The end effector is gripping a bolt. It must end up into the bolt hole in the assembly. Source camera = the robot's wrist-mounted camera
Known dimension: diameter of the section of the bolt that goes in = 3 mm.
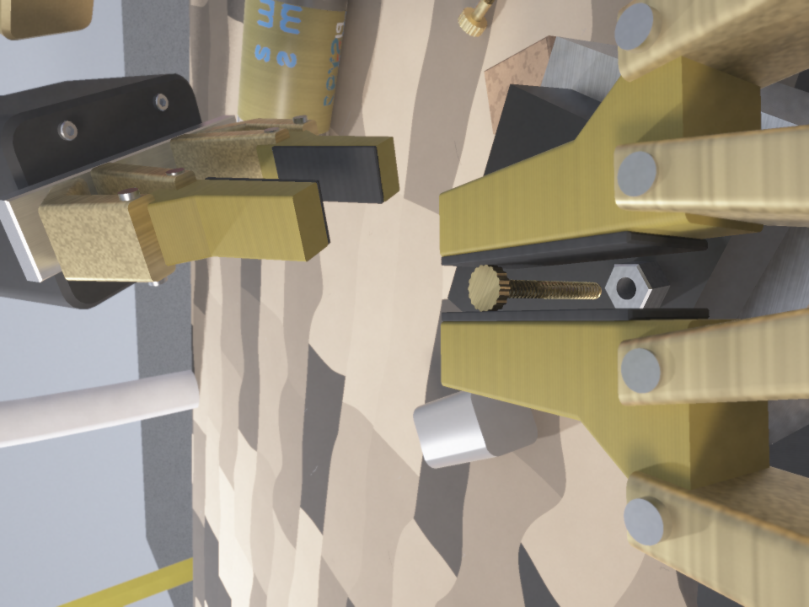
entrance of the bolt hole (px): [626, 288]
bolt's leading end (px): [595, 290]
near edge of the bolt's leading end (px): [602, 289]
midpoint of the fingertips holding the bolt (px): [479, 289]
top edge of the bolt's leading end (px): [594, 282]
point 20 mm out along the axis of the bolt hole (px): [553, 302]
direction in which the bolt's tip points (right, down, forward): [0.82, 0.00, 0.57]
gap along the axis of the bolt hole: 12.0 mm
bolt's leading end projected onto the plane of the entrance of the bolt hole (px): [637, 282]
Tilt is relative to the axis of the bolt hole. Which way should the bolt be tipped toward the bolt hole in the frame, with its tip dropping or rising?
rising
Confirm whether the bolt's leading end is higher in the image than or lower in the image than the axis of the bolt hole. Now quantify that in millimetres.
0.7 mm higher
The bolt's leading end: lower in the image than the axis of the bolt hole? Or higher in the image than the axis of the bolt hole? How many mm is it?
0.7 mm higher
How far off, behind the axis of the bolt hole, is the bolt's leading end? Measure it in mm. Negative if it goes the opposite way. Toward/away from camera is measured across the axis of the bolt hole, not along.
-2.6
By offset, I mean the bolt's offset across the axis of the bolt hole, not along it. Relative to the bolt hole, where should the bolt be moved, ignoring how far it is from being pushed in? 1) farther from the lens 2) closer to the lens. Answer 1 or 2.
1
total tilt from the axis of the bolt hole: 8.0°
